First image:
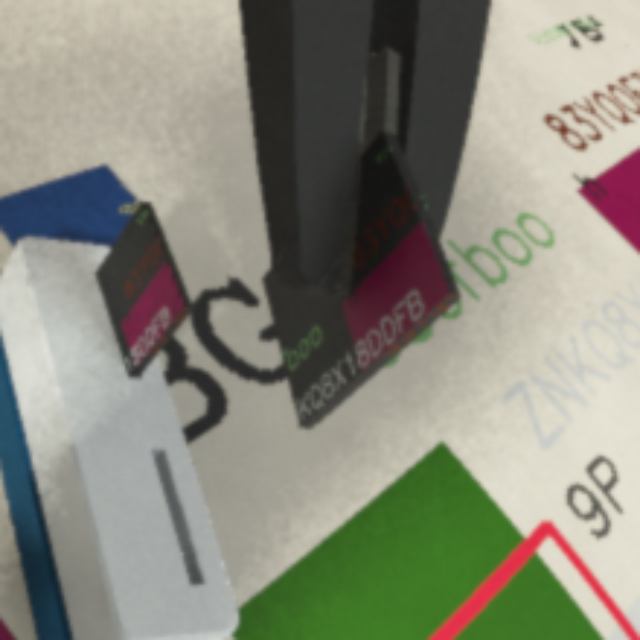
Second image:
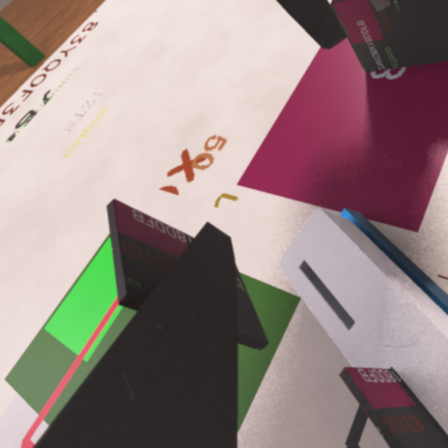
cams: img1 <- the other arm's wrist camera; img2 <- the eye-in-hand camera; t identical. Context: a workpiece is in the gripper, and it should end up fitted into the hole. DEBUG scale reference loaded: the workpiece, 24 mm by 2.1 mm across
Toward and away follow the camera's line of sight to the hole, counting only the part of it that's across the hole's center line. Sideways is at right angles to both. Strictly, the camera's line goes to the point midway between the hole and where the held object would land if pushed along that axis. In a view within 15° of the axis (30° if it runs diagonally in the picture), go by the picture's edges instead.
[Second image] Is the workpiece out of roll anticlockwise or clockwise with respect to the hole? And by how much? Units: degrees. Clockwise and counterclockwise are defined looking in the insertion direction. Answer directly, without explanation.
Clockwise, 5°
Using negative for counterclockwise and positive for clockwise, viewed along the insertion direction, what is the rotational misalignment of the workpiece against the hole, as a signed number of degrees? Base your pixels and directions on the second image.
+5°
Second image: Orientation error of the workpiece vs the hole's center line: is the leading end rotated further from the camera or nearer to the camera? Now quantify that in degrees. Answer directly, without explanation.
Nearer, 1°
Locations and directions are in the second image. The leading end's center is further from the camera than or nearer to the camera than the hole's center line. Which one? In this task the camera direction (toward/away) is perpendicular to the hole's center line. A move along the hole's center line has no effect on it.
Nearer
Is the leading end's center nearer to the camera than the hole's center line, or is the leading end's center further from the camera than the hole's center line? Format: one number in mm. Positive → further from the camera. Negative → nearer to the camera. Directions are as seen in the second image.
-6.0
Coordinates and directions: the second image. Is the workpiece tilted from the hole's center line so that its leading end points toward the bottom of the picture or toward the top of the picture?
Down
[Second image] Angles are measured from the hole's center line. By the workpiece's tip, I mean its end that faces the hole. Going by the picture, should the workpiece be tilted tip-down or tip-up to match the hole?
tip-up
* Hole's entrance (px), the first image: (177, 513)
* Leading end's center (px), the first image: (285, 351)
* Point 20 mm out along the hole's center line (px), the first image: (244, 450)
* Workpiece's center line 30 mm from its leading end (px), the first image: (411, 218)
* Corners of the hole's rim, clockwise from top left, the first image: (151, 447), (163, 447), (204, 583), (191, 584)
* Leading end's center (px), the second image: (246, 299)
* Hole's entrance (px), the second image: (325, 292)
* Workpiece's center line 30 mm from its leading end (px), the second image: (125, 249)
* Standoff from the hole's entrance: 33.7 mm
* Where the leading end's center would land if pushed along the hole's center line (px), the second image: (339, 316)
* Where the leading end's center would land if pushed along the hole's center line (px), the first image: (169, 471)
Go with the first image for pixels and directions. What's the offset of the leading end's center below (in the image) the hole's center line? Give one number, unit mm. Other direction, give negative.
-5.8
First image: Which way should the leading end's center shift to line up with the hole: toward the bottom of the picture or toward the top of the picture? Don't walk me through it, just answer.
Down
